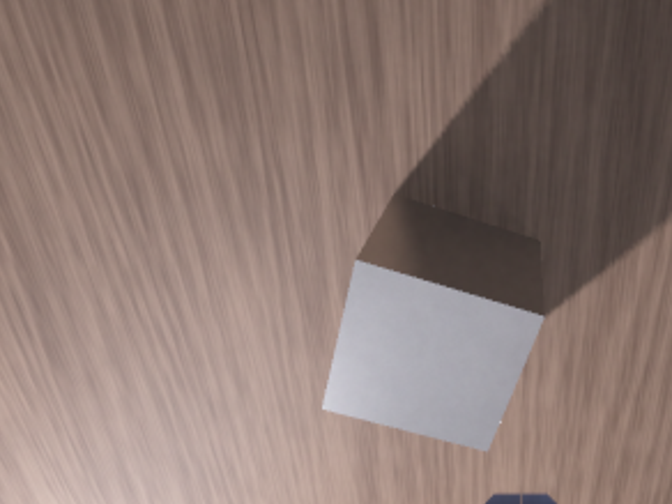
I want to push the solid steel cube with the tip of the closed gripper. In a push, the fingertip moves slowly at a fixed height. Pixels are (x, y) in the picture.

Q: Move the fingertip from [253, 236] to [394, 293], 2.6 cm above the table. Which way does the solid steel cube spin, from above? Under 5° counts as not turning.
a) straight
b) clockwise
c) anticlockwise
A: a
